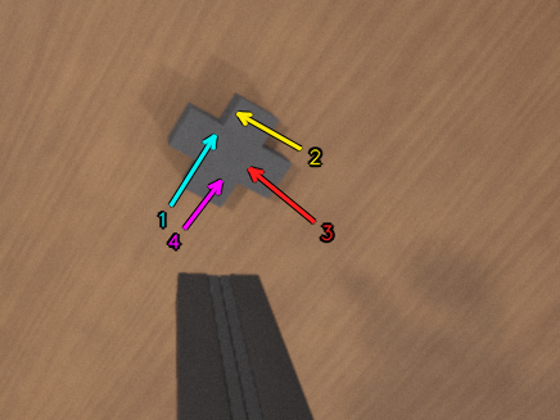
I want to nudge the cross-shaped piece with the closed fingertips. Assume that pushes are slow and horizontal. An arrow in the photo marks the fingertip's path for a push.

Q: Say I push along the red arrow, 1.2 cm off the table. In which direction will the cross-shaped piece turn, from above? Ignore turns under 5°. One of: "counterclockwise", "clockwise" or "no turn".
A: no turn
